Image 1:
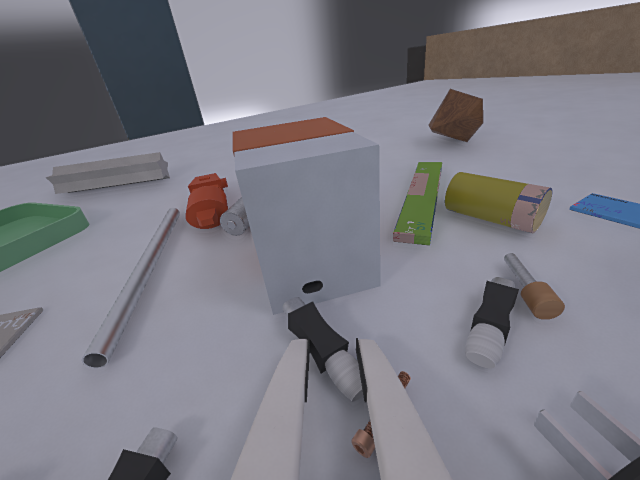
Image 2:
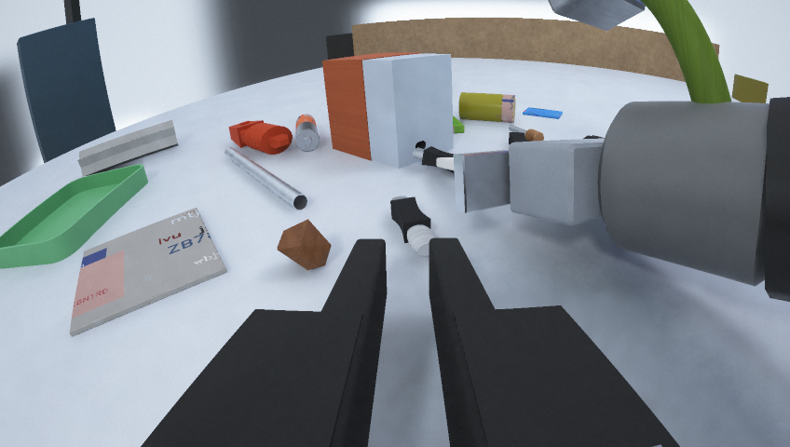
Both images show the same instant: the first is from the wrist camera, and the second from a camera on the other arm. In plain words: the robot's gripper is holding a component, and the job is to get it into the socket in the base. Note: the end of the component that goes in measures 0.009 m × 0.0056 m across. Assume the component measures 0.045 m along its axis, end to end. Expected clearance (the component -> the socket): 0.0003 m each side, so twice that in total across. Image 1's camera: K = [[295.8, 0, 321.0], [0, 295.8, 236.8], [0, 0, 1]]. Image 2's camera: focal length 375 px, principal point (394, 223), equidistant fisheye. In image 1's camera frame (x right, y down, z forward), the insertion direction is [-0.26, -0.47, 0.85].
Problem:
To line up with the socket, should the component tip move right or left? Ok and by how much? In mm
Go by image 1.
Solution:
Right, 10.9 mm
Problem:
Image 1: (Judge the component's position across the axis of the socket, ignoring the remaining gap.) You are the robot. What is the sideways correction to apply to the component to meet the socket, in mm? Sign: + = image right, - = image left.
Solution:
+10.9 mm
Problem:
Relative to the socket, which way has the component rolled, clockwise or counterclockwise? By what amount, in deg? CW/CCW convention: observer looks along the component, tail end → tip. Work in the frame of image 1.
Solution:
Clockwise, 6°
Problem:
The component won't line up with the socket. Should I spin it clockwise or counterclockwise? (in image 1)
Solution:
Spin it 6° counterclockwise.
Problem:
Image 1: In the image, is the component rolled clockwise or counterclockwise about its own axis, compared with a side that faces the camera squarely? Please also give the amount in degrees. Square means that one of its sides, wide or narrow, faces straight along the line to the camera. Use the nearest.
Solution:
Clockwise, 24°
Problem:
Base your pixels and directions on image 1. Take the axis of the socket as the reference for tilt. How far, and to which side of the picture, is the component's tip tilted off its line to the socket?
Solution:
19° to the left
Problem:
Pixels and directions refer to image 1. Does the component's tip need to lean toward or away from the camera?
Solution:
It needs to lean away from the camera.
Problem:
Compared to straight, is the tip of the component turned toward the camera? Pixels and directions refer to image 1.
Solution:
Yes
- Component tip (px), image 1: (291, 303)
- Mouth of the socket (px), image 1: (312, 287)
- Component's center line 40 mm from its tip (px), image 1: (352, 379)
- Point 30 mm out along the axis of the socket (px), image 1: (331, 338)
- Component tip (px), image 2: (415, 152)
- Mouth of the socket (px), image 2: (420, 145)
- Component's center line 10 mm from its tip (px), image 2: (430, 156)
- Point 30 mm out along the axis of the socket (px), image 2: (456, 155)
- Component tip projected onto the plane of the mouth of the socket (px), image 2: (408, 150)
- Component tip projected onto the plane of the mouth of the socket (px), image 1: (288, 293)
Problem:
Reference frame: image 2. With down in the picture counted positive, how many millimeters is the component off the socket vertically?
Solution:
4.8 mm
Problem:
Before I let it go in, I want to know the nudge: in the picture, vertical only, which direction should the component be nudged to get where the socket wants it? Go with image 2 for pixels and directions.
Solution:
Up
